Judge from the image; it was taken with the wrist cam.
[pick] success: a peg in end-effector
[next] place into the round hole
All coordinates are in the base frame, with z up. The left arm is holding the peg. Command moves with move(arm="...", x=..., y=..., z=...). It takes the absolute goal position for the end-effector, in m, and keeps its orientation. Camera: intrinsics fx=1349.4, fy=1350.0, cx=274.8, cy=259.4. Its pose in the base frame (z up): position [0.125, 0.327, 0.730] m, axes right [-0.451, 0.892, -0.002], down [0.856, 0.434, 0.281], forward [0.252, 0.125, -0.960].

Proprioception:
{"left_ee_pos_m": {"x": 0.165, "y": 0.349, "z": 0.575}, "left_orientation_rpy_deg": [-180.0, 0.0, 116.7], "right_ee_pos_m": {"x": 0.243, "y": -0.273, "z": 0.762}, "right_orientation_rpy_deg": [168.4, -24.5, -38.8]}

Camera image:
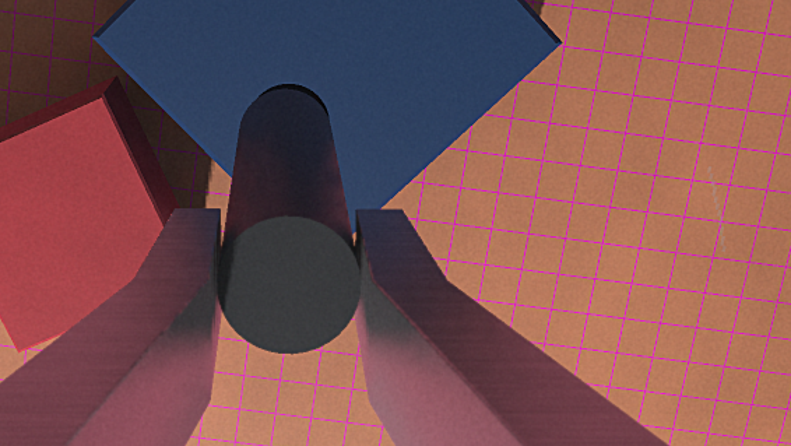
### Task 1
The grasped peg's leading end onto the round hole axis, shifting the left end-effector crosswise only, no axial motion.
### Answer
move(arm="left", x=0.169, y=0.352, z=0.575)
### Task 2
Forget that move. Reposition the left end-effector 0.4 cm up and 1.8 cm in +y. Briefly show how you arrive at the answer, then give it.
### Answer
Now at {"x": 0.165, "y": 0.349, "z": 0.575}
Move by {"x": 0.000, "y": 0.018, "z": 0.004}
x: 0.165 + 0.000 = 0.165
y: 0.349 + 0.018 = 0.367
z: 0.575 + 0.004 = 0.579
=> move(arm="left", x=0.165, y=0.367, z=0.579)
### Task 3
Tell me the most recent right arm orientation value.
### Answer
[168.4, -24.5, -38.8]
